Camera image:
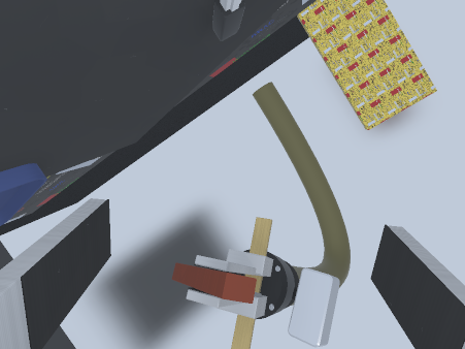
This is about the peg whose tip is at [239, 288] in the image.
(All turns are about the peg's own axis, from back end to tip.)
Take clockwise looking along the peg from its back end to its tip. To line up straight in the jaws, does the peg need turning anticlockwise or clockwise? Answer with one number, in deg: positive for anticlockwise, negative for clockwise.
0
